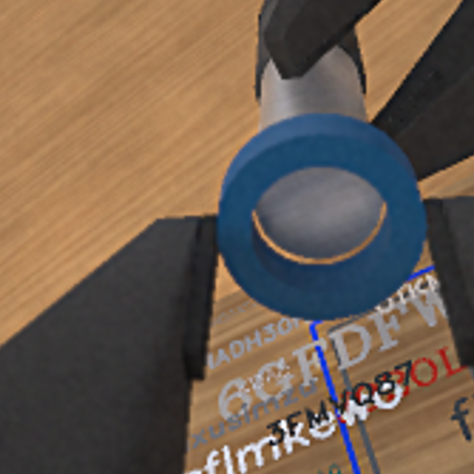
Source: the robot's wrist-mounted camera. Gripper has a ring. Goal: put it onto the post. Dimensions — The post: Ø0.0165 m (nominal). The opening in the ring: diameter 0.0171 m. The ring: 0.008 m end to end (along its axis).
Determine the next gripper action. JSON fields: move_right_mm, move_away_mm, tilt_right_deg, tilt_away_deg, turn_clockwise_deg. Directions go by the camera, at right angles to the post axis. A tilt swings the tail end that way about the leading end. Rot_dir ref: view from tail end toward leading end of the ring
{"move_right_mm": 0.0, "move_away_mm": 0.0, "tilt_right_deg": 0, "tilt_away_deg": 0, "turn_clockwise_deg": 0}

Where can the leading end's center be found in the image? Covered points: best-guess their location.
[318, 205]

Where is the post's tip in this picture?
[318, 202]

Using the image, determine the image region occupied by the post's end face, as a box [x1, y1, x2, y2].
[254, 143, 382, 259]

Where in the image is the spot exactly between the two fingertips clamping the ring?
[319, 219]

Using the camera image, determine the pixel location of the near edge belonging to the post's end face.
[314, 143]

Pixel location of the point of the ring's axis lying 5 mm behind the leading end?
[319, 222]

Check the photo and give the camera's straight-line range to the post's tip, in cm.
14.1 cm

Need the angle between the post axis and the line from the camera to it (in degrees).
25°

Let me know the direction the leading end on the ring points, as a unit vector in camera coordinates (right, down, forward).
[0.08, -0.45, 0.89]

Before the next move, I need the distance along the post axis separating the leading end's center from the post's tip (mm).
0.9 mm

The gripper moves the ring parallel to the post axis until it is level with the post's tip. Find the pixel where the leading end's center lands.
[318, 202]

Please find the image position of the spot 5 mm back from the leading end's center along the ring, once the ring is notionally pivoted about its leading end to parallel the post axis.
[319, 222]
